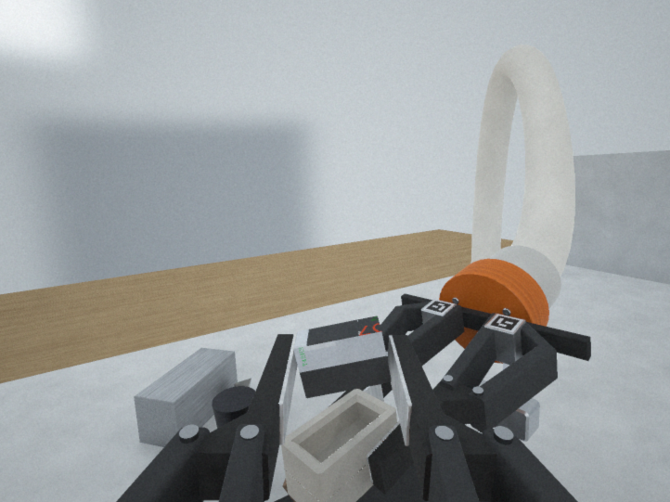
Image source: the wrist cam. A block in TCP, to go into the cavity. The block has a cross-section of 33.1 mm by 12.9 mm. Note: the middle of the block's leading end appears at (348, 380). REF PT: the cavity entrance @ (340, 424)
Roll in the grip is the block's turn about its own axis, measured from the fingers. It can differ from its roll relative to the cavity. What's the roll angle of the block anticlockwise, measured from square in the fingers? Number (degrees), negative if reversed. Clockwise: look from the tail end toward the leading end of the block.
0
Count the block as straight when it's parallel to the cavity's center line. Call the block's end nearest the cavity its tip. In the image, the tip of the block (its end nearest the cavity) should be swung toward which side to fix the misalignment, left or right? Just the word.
left
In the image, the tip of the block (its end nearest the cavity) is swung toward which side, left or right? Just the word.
right
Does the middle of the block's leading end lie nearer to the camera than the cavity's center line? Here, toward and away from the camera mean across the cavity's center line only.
yes
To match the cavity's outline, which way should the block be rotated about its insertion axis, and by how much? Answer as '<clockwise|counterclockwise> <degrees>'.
counterclockwise 43
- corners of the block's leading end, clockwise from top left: (310, 379), (386, 364), (390, 382), (307, 398)
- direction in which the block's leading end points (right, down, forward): [0.21, 0.96, 0.20]
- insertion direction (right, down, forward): [0.10, 0.98, 0.17]
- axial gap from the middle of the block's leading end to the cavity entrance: 23.1 mm
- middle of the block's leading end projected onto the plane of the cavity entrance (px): (353, 432)
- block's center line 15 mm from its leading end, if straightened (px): (344, 345)
